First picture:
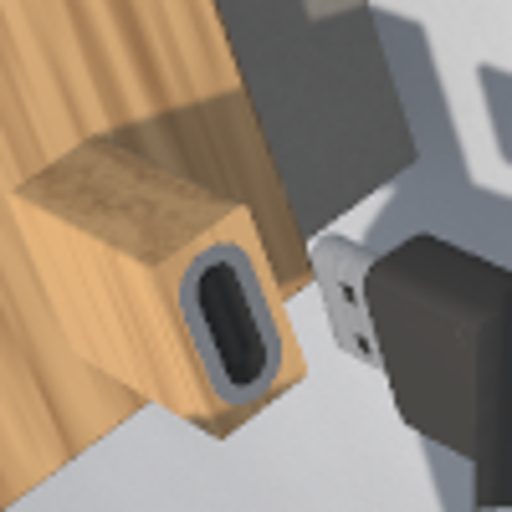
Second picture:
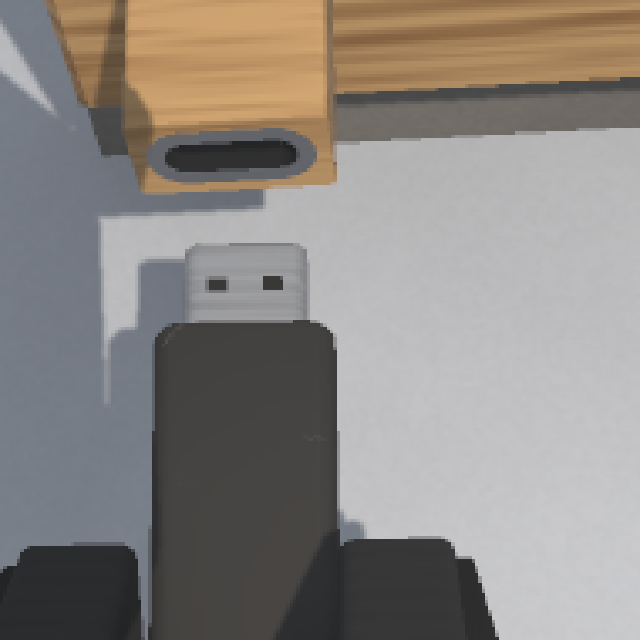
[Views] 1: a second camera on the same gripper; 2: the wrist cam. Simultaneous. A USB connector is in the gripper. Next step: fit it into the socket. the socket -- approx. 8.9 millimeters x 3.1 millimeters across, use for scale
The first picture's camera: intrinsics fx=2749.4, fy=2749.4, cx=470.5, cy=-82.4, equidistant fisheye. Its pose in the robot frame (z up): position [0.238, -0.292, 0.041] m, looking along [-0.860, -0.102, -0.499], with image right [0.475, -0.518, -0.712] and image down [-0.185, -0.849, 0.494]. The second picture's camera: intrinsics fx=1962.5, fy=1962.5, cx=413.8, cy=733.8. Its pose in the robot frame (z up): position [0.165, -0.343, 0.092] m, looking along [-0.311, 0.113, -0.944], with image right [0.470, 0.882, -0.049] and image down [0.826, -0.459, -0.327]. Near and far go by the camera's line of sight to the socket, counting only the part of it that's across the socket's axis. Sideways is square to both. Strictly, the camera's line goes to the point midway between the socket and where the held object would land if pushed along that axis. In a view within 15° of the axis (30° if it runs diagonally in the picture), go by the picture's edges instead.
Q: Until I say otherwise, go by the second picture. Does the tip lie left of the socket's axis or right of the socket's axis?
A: right
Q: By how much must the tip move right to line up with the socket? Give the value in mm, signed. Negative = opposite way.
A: -1.0
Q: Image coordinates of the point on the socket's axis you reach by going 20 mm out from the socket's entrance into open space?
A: [230, 427]
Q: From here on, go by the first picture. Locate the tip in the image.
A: [337, 291]
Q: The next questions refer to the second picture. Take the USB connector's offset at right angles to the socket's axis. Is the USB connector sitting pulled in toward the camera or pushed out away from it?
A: Pushed out away from the camera, 5.3 mm.
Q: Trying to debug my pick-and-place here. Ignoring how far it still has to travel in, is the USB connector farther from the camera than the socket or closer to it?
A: Farther
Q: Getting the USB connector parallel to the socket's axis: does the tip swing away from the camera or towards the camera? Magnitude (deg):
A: 0°
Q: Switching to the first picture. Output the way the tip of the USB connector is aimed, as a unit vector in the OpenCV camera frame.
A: [-0.66, -0.21, 0.73]
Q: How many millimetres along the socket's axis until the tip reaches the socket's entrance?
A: 3.8 mm
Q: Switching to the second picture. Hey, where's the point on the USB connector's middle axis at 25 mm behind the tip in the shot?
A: [246, 590]
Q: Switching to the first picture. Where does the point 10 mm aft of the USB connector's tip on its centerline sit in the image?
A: [447, 345]
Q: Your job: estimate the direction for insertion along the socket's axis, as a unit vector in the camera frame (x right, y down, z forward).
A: [-0.66, -0.21, 0.73]
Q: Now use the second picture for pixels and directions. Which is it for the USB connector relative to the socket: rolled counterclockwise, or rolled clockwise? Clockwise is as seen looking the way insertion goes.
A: clockwise
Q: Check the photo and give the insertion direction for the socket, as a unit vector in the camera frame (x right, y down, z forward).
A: [-0.03, -0.94, 0.33]
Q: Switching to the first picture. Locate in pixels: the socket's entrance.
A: [231, 324]
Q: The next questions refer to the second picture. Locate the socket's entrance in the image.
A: [231, 156]
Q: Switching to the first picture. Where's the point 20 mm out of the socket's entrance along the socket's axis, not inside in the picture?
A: [451, 442]
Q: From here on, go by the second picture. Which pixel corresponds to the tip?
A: [246, 251]
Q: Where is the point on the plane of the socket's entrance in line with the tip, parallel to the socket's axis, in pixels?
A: [246, 203]
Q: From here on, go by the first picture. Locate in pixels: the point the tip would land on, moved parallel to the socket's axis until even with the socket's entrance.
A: [297, 271]
